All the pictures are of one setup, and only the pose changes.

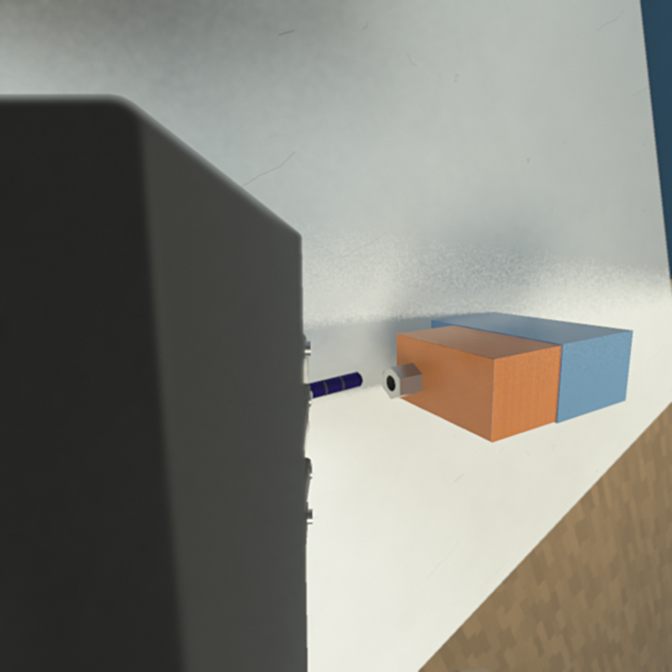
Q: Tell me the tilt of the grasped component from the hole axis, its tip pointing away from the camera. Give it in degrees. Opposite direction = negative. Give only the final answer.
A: -1
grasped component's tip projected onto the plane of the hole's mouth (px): (392, 372)
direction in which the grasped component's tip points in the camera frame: [0.88, -0.17, 0.44]

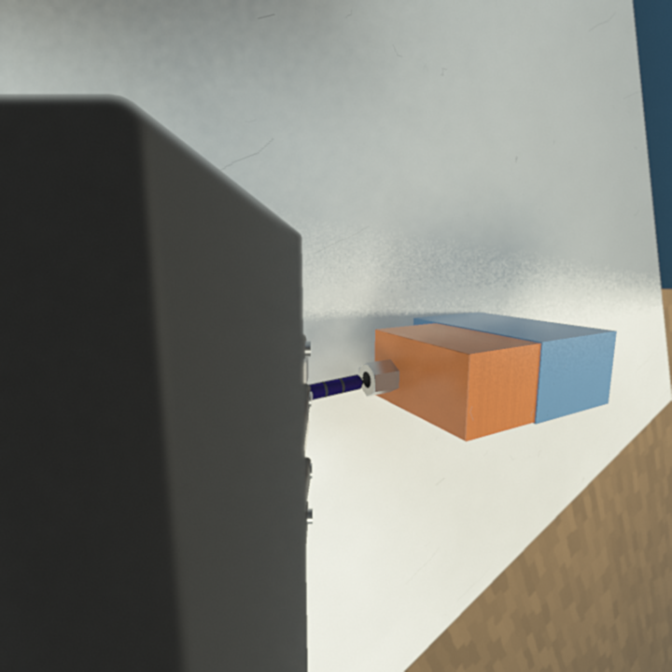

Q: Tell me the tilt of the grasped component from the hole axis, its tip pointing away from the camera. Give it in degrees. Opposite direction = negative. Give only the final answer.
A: -1
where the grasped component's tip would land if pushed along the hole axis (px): (368, 380)
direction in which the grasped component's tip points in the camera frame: [0.88, -0.14, 0.45]

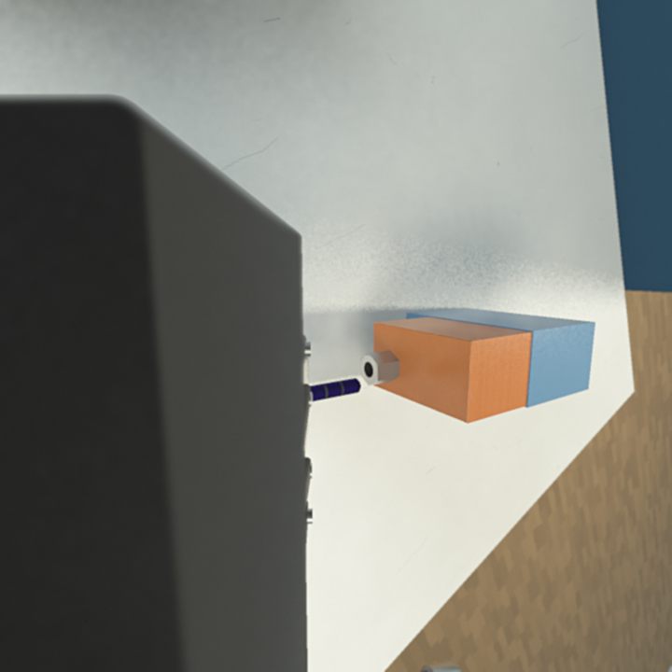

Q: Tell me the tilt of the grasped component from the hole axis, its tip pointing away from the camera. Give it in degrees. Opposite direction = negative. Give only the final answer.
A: 0
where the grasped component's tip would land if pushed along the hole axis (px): (375, 381)
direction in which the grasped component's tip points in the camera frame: [0.85, -0.09, 0.52]

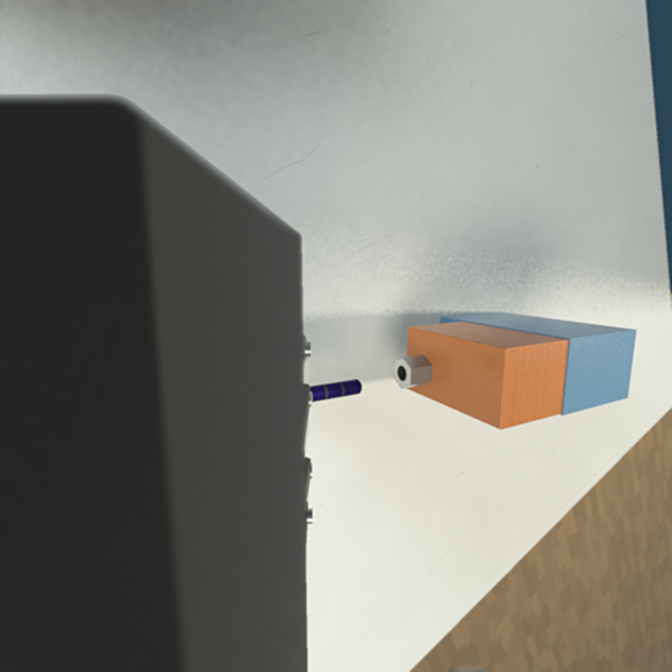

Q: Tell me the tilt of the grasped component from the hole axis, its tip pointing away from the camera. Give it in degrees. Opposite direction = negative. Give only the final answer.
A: +2
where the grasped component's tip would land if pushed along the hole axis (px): (405, 378)
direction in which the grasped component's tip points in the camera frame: [0.87, -0.08, 0.49]

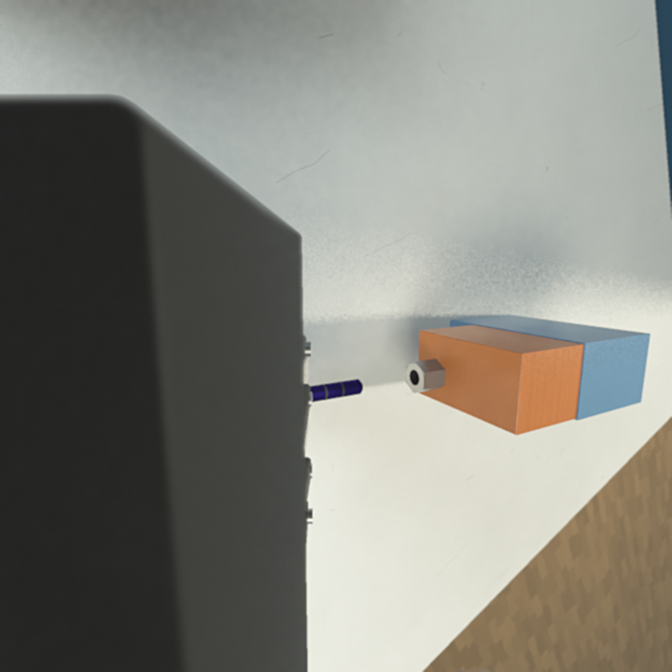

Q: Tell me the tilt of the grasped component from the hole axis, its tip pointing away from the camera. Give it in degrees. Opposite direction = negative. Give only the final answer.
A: 0
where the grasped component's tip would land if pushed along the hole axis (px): (414, 377)
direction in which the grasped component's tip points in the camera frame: [0.89, -0.08, 0.46]

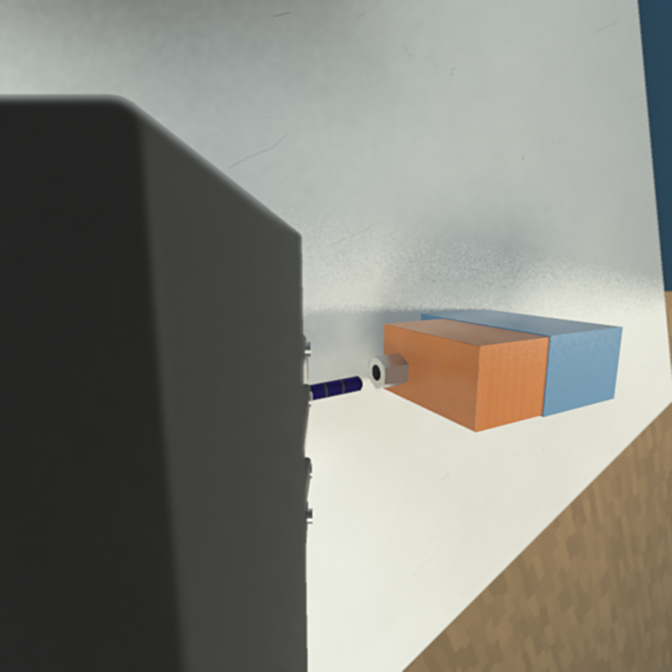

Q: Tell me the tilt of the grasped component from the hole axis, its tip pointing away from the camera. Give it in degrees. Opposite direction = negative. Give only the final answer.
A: -1
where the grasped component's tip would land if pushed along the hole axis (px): (378, 380)
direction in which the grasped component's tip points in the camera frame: [0.88, -0.12, 0.45]

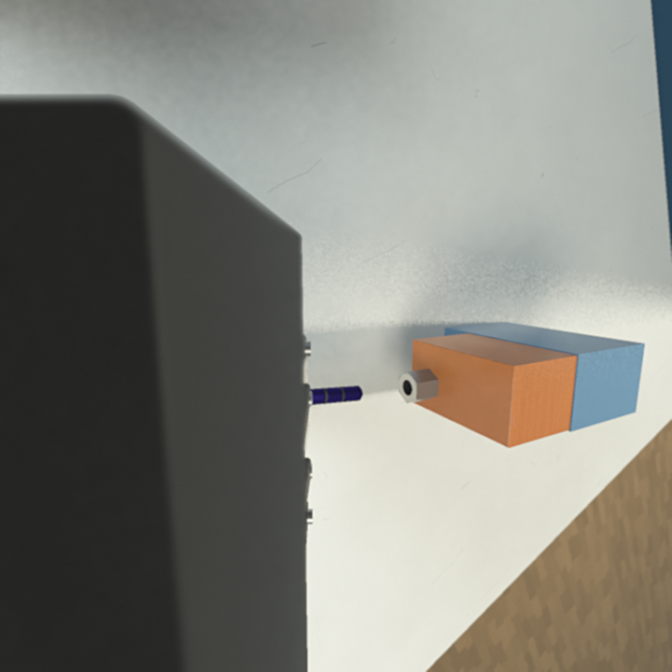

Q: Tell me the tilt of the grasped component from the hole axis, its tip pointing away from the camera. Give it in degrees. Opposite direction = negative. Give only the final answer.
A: +1
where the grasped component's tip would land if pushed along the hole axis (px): (407, 385)
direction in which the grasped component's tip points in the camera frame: [0.88, 0.00, 0.47]

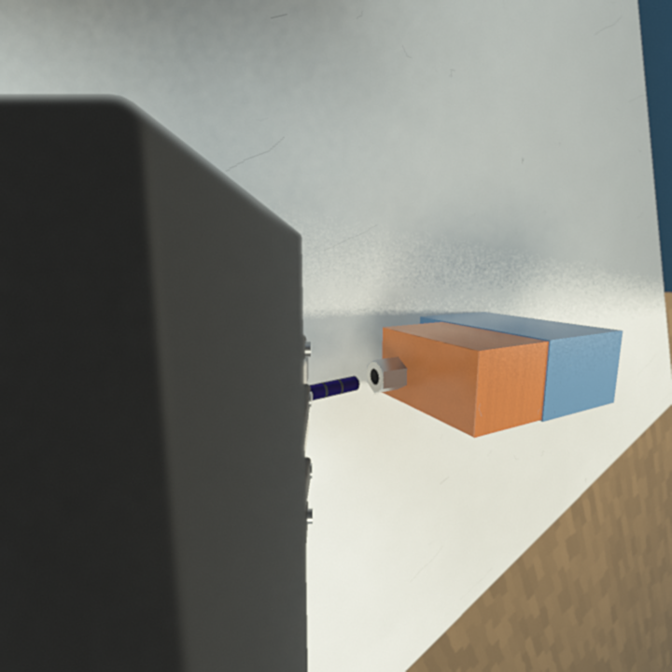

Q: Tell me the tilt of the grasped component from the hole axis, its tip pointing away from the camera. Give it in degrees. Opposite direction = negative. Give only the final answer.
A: +6
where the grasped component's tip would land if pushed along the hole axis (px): (371, 380)
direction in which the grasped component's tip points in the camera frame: [0.83, -0.11, 0.55]
